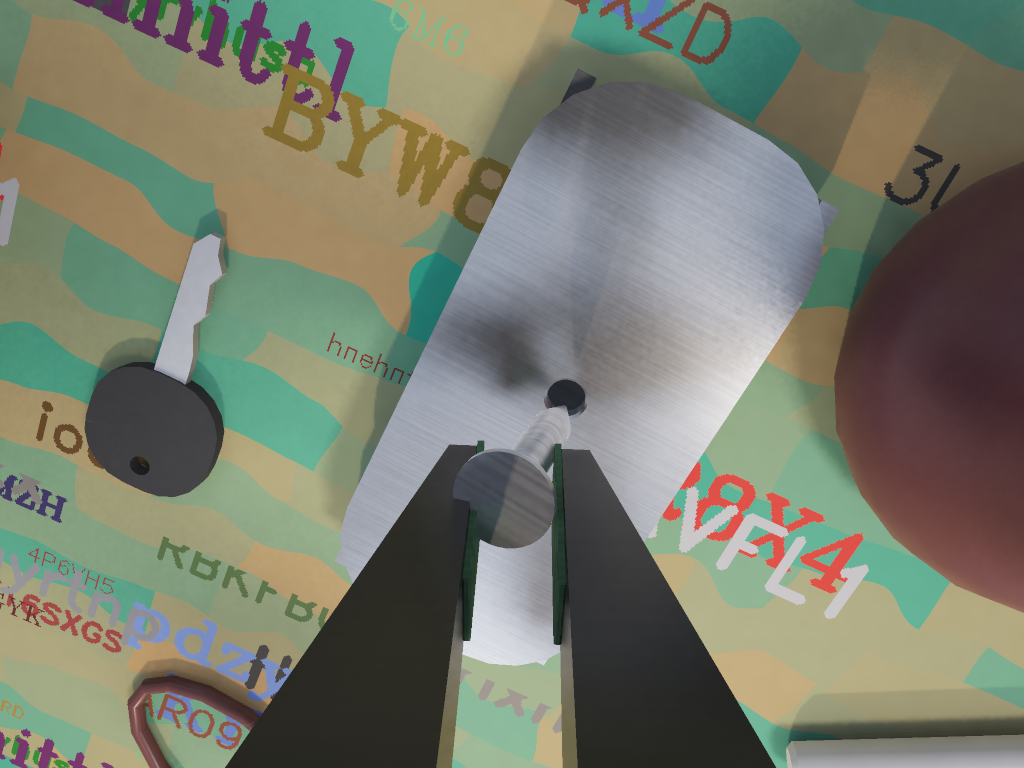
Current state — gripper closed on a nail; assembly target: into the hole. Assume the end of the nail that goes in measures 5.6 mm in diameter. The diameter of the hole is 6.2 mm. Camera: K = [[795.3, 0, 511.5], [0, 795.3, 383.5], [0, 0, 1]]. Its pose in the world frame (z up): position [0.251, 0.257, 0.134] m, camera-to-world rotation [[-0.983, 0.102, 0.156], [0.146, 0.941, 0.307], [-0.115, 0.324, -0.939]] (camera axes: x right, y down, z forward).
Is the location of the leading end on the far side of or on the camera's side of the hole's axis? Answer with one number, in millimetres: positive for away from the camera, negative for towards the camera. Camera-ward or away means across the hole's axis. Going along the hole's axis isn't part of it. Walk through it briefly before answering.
Leading end at [564, 407], hole at [565, 398]
Gap along the axis ≈ 4.4 mm
Pushed straight in, it lands at [565, 398]
Its miss has a component of 0.6 px towards the camera
Scale that way ≈ 5.89 px/mm
Offset = 0.6 / 5.89 = 0.1 mm
Answer: -0.1
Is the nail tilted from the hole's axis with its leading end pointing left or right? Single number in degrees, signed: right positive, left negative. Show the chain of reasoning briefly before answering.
Leading end at [564, 407]
30 mm back along its center line: [510, 489]
If it were straight, that would be at [550, 496]
The difference has a component of 40.9 px left
At about 8.39 px/mm, that's 40.9 / 8.39 = 4.9 mm
Its rear end leans asin(4.9 / 30) = 9° that way, so its leading end points right
Answer: +9
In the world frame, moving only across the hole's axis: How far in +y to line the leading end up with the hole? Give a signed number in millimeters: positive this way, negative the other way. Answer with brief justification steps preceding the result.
Move right ≈ 0.0 mm, along [-0.96, 0.26, 0.00]
Move away from the camera ≈ 0.1 mm, along [0.26, 0.96, 0.00]
y: 0.0 × 0.26 + 0.1 × 0.96 = 0.1 mm
Answer: +0.1
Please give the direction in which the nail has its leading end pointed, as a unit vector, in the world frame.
[-0.16, 0.04, -0.99]
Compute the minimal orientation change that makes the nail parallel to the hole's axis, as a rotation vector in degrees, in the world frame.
[-2, -9, 0]
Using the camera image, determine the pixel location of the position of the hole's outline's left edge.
[546, 395]
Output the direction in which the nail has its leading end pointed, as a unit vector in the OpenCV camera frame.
[0.27, -0.30, 0.91]
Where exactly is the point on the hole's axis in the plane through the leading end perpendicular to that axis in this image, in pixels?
[564, 408]
